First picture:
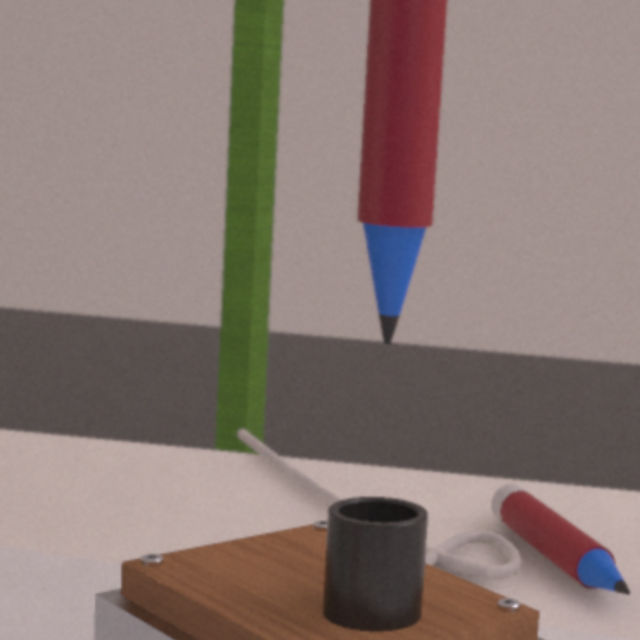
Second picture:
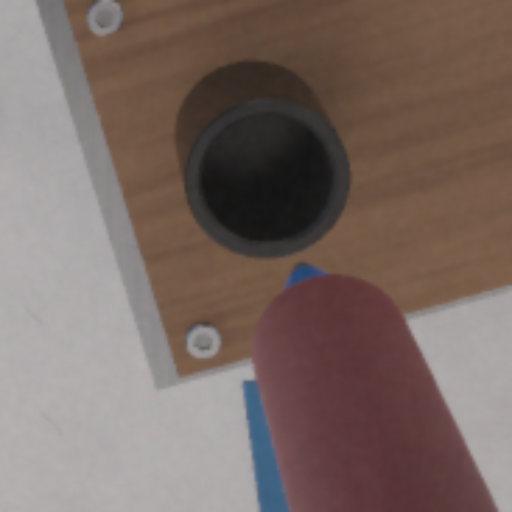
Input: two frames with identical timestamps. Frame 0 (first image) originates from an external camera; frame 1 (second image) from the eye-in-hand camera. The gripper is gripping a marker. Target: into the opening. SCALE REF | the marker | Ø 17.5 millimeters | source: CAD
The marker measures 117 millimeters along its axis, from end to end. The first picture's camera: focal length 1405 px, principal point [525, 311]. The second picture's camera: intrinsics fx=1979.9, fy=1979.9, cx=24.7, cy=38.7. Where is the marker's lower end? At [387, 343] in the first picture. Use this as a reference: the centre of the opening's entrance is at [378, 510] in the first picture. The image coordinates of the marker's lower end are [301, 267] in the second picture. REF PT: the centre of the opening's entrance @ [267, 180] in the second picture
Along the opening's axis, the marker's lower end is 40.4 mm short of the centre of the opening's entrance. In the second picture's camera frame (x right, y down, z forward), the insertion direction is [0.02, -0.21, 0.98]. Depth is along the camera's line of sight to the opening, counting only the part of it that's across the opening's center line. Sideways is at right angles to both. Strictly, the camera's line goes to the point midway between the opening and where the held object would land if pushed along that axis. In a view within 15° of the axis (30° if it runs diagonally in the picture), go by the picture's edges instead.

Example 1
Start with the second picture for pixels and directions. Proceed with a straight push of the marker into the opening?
Yes. It's lined up and straight, so slide it straight in.
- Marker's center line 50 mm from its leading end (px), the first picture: [400, 128]
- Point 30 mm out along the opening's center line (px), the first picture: [385, 386]
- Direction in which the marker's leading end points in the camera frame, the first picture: [-0.08, 0.99, 0.15]
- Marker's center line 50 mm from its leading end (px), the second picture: [360, 429]
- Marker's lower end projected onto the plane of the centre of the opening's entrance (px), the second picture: [267, 178]
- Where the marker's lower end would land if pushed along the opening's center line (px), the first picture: [377, 510]
